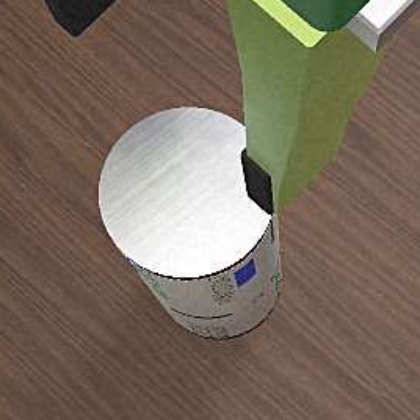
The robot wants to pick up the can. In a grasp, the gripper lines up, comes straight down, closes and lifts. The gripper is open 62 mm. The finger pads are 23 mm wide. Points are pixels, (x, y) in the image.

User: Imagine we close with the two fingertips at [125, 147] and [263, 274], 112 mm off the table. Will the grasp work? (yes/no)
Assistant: yes
